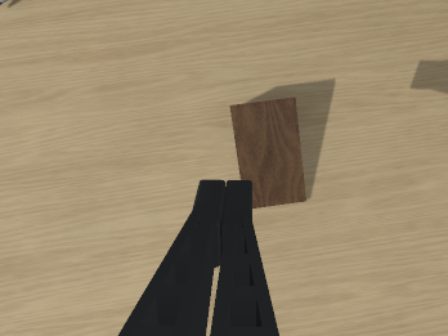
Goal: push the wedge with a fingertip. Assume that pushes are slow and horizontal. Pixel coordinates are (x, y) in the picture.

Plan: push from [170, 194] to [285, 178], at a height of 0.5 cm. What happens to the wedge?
It slides, and turns counterclockwise by about 50° (seen from above).
